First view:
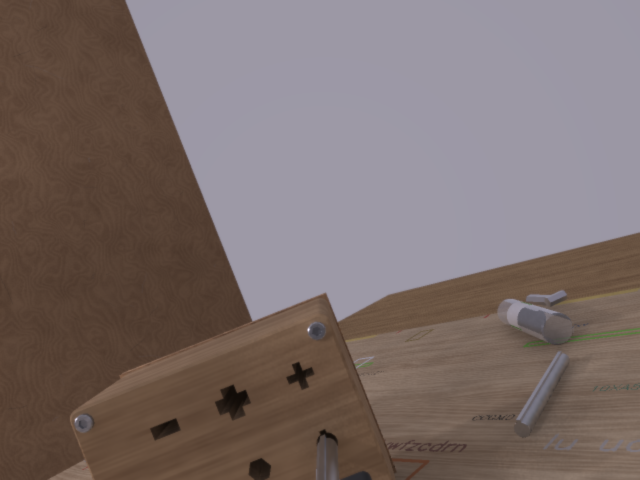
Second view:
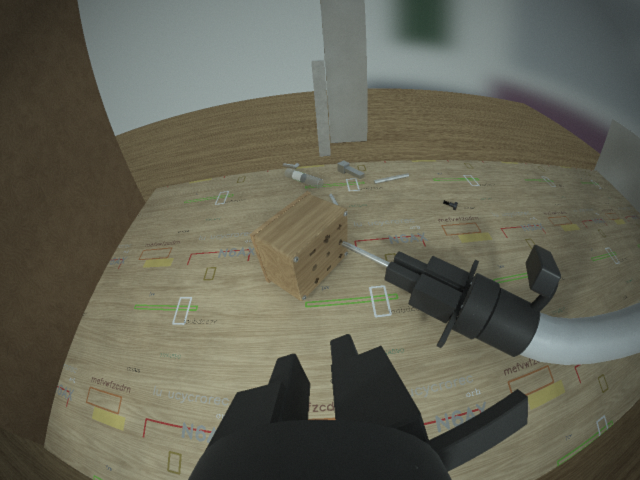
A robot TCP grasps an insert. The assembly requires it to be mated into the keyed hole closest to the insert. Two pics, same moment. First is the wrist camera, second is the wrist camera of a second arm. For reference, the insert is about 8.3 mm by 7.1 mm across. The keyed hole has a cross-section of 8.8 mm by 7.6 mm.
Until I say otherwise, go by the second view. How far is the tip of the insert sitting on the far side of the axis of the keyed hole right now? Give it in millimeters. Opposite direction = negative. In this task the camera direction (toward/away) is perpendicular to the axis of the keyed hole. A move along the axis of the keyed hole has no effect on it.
0
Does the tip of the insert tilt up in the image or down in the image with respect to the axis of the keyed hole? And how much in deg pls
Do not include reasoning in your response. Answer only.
0 degrees
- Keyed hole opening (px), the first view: [327, 443]
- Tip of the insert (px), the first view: [327, 447]
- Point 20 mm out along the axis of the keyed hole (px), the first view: [327, 464]
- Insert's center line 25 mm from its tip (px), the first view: [327, 475]
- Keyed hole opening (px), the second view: [340, 242]
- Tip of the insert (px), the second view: [343, 243]
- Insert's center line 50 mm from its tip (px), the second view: [377, 260]
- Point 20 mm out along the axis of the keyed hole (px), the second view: [353, 248]
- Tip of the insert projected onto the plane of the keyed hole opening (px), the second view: [340, 242]
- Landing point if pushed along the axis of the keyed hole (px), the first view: [327, 443]
